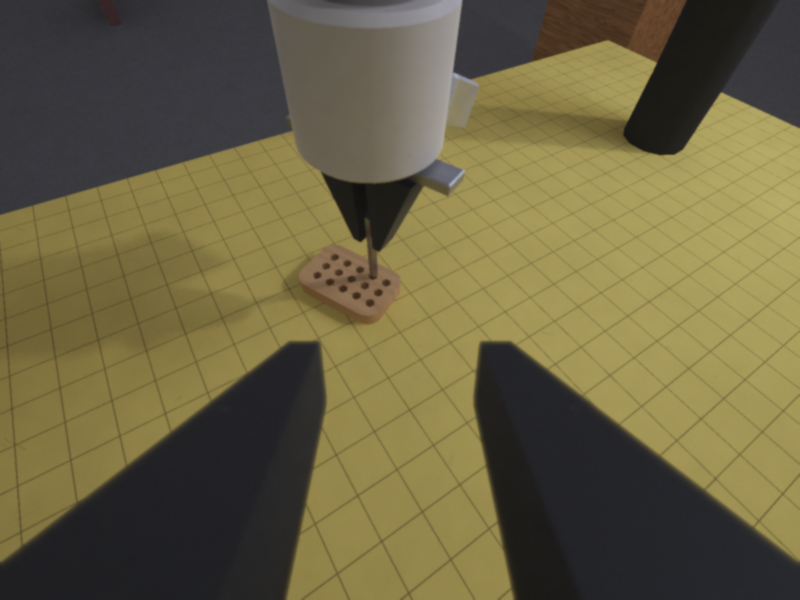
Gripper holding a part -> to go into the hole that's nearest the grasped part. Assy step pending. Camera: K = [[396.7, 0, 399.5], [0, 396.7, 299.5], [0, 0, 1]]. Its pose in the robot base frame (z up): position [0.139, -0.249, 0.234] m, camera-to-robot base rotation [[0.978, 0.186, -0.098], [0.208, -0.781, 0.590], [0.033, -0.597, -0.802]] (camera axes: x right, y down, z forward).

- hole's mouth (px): (372, 276)
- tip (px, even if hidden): (373, 273)
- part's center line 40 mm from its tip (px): (372, 250)
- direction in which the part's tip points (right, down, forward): [-0.04, 0.31, 0.95]
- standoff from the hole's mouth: 2.4 mm
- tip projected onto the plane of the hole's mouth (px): (373, 275)
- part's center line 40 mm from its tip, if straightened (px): (372, 233)
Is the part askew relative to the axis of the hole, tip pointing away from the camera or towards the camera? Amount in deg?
away, 18.5°
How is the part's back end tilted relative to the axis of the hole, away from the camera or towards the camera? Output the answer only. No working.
towards
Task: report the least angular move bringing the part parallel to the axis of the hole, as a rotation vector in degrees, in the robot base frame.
[-18, -4, 0]
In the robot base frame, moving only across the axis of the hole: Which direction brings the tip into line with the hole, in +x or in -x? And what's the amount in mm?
-x, 0.6 mm
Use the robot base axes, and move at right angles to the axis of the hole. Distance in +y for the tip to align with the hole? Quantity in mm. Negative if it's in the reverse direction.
-0.5
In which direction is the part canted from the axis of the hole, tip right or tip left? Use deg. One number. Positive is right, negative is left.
0.6
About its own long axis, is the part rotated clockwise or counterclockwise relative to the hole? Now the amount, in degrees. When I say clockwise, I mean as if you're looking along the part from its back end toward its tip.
Can't tell exactly from this view: probably between 7.0° clockwise and 27.0° counterclockwise. I'd look again from closer, or from another side.
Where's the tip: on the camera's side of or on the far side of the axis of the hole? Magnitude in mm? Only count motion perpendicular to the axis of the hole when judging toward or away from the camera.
far side, 0.3 mm
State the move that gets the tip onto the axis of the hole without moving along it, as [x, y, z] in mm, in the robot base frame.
[-0.6, -0.5, 0.0]
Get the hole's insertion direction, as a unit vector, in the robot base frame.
[0.00, 0.00, -1.00]
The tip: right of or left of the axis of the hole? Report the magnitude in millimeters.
right, 0.8 mm
